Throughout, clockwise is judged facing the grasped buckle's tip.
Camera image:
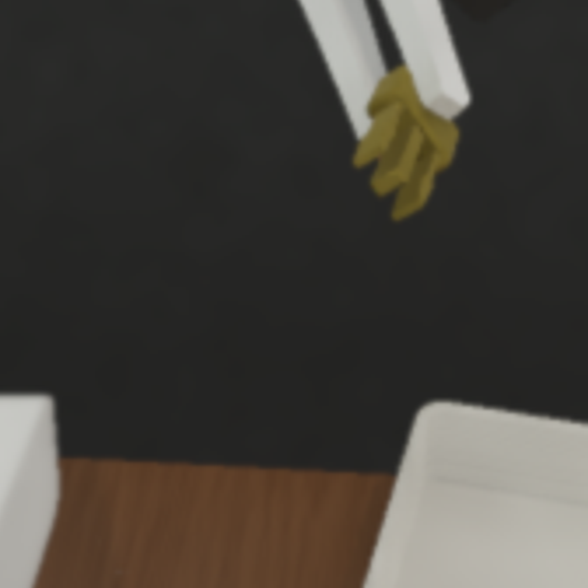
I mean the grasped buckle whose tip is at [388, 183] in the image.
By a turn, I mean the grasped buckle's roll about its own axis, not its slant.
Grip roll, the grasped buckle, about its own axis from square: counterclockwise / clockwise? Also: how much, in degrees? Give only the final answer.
clockwise, 10.3 degrees
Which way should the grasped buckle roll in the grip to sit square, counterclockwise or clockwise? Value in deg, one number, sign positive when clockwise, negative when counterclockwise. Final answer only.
-10.3
